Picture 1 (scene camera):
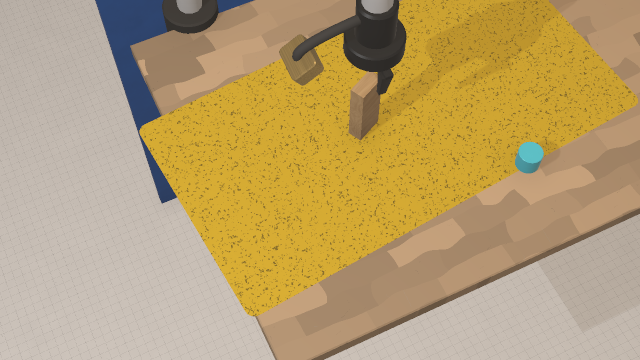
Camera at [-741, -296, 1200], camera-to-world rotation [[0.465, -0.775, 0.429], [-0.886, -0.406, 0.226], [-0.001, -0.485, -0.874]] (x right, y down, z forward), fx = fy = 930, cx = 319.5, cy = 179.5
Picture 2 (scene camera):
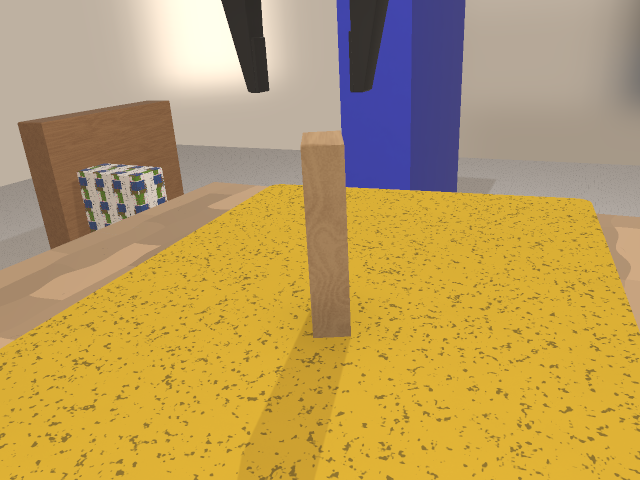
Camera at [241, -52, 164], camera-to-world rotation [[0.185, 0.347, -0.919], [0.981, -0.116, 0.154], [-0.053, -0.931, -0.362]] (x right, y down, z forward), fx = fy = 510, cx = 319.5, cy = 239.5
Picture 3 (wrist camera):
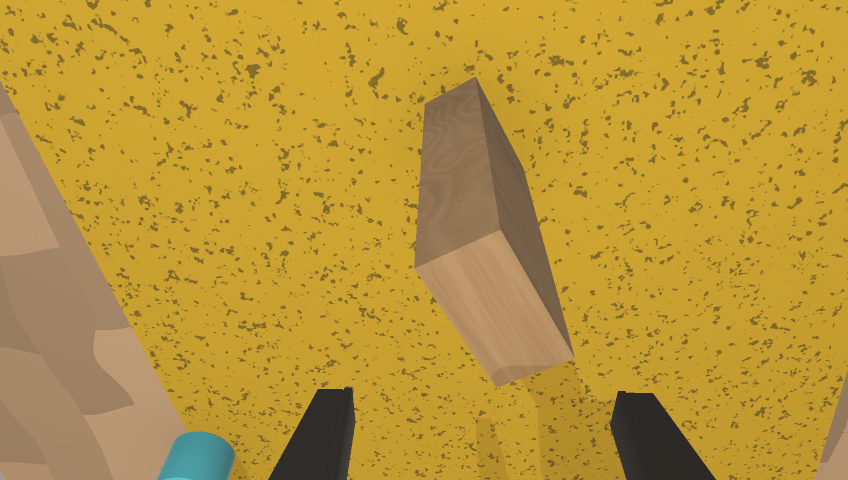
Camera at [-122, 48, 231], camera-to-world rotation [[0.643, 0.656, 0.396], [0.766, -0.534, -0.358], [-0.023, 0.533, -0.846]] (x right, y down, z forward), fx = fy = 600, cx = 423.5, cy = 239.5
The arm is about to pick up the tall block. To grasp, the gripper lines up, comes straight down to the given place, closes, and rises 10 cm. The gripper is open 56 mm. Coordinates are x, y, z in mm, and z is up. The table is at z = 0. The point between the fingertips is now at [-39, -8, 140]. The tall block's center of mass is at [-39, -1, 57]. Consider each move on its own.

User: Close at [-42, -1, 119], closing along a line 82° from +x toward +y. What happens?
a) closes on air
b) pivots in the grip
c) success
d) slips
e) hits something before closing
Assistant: a

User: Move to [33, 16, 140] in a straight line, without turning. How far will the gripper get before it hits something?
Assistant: All the way

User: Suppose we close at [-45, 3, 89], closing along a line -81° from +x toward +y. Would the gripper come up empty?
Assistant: No.

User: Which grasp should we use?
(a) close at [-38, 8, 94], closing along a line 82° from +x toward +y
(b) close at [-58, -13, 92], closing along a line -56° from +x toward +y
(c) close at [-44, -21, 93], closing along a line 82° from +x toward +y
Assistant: (a)

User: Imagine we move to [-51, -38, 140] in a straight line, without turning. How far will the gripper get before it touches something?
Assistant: All the way

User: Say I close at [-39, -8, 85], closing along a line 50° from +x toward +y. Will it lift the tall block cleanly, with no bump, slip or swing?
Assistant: Yes

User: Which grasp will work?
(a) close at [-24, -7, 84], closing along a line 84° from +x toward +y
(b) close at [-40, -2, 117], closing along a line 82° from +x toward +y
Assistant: (a)
